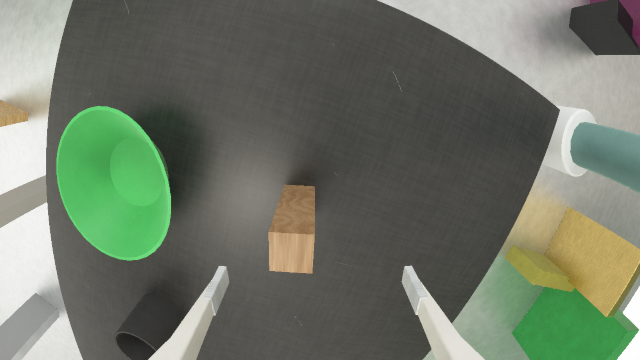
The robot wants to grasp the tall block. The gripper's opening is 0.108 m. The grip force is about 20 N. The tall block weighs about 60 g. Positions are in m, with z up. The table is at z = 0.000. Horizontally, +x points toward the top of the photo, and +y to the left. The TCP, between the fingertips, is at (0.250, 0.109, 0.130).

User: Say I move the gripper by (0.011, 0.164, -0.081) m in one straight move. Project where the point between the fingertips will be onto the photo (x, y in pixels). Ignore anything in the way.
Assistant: (144, 206)

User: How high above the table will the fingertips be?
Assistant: 0.049 m

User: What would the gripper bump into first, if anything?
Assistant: The tall block

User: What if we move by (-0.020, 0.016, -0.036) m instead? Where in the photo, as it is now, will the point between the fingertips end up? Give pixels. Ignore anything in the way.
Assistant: (294, 270)

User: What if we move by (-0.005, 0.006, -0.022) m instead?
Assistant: (307, 264)
